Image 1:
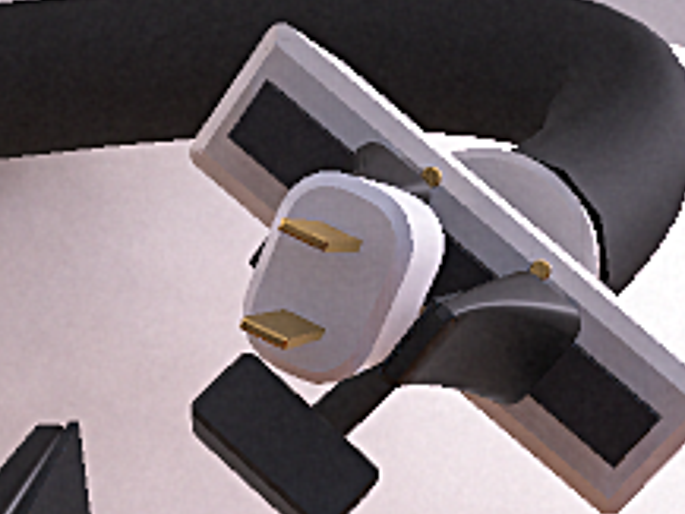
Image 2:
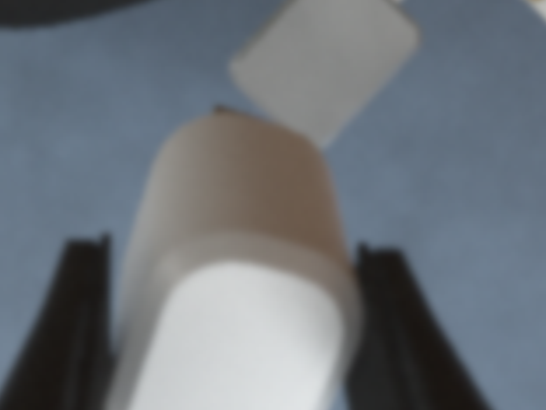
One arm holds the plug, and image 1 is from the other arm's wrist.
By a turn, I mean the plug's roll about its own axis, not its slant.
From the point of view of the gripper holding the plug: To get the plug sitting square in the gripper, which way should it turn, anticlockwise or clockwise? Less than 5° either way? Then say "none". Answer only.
Anticlockwise
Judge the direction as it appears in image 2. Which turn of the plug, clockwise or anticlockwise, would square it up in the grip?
Anticlockwise
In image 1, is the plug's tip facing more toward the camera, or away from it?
Toward
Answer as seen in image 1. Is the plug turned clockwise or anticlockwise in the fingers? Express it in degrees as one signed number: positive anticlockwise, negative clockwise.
15
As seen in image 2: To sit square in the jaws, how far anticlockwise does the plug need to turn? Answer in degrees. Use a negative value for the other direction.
15
